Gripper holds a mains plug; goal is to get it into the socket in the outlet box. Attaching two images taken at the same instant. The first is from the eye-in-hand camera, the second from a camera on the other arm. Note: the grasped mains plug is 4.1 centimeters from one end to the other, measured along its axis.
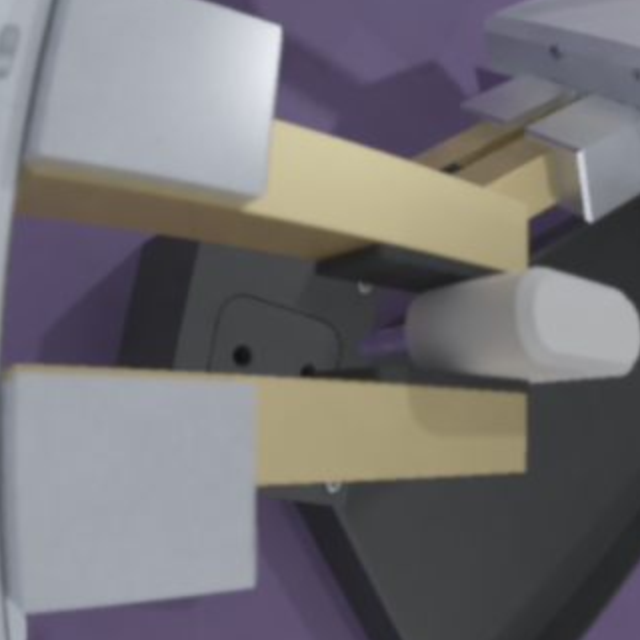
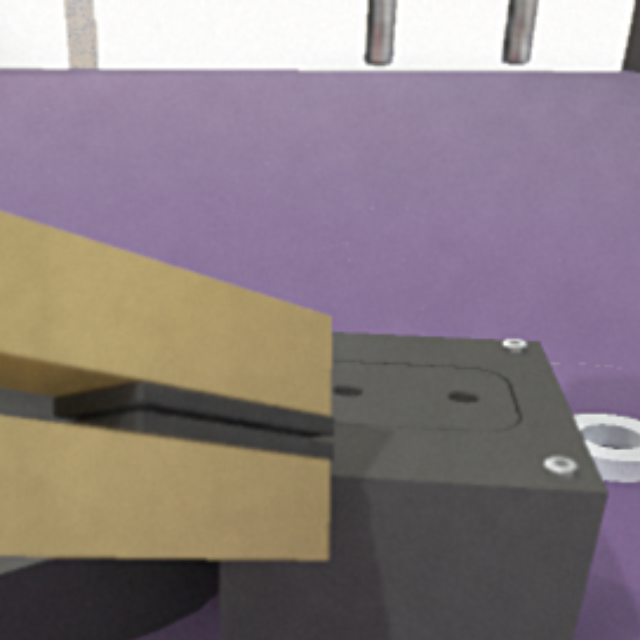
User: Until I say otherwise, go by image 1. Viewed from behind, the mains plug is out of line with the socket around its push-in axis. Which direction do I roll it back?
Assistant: Clockwise
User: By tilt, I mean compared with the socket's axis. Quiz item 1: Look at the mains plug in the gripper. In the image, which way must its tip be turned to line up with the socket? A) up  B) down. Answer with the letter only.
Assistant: A
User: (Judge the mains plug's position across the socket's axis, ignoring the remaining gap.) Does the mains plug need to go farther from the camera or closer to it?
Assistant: Farther from the camera, by 0.9 mm.
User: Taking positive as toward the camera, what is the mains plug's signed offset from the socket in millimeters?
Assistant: +0.9 mm
